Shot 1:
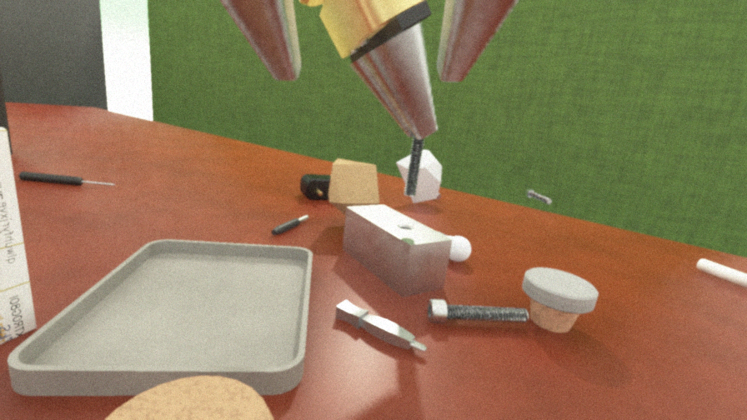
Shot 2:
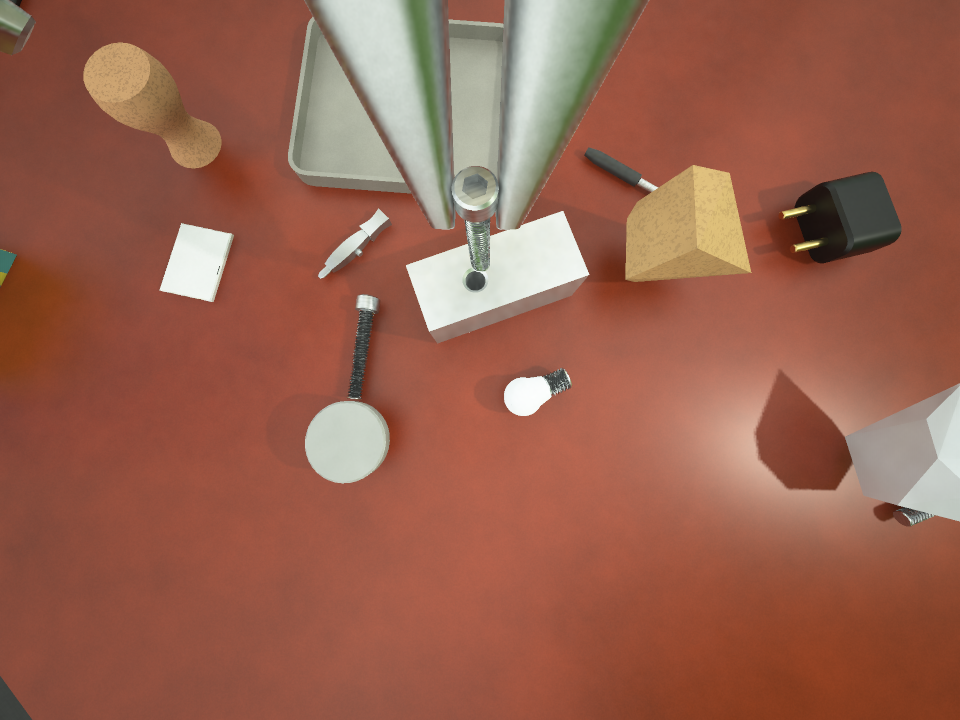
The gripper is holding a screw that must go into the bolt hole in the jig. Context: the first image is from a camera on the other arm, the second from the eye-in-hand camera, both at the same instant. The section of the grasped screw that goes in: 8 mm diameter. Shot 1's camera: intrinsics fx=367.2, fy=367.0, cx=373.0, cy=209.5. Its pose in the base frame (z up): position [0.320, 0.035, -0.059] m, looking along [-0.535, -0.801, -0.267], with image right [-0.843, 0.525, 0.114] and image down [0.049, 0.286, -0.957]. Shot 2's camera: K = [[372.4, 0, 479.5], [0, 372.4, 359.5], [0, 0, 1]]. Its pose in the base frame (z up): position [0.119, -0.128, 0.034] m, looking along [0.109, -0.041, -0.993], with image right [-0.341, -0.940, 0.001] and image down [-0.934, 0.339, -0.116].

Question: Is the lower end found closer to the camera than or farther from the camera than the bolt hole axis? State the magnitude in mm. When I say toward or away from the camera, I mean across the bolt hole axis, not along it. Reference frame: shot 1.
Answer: farther, 2.2 mm
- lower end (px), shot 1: (409, 194)
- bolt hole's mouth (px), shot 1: (405, 226)
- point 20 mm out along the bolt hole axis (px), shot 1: (409, 197)
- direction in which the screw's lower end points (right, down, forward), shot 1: [-0.13, 0.95, 0.29]
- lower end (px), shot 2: (480, 263)
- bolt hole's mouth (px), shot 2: (475, 279)
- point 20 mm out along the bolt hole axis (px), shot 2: (474, 263)
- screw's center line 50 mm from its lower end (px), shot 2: (475, 195)
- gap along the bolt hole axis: 21.3 mm
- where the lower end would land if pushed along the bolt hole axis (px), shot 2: (480, 280)
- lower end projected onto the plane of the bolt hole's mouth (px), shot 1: (405, 225)
